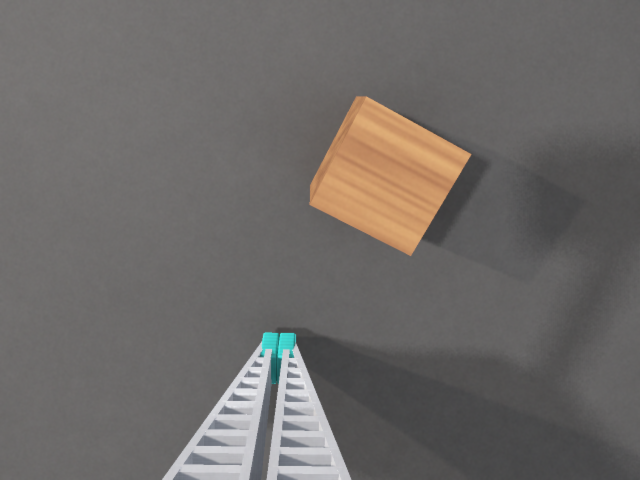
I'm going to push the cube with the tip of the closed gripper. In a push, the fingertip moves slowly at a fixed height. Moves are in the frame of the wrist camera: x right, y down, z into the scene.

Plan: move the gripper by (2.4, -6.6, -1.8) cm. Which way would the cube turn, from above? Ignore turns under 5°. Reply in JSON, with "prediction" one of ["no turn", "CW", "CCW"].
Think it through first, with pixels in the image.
The push goes from (279, 345) to (346, 163).
In the image, it goes mostly up.
The center of mass is at (381, 171). Projected to the push's height, it's at (378, 167).
The push's line passes left of the center of mass.
Pushing up, left of the center of mass, turns it clockwise.
Answer: {"prediction": "CW"}
